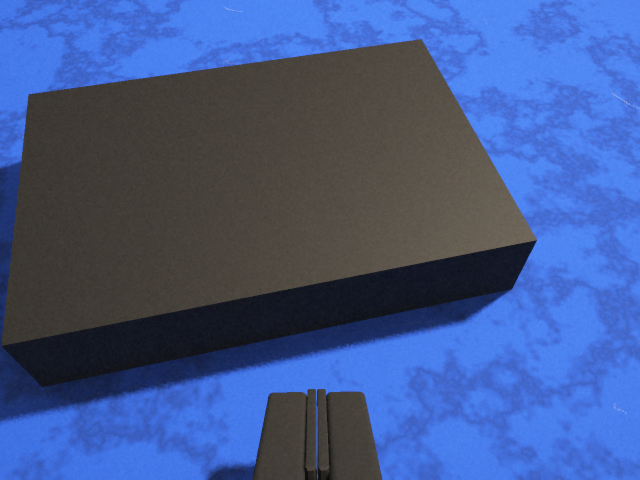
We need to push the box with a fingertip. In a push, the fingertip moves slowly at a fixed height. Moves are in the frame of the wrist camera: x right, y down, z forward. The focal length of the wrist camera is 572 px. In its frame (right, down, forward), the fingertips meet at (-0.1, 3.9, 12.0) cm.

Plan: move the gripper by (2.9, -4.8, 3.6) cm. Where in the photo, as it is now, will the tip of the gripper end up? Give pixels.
(423, 208)

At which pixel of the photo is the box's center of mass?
(259, 187)

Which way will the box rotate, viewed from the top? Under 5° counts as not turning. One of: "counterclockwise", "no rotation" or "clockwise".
counterclockwise

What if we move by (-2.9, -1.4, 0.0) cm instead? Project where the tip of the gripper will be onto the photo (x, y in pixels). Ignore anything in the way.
(178, 360)
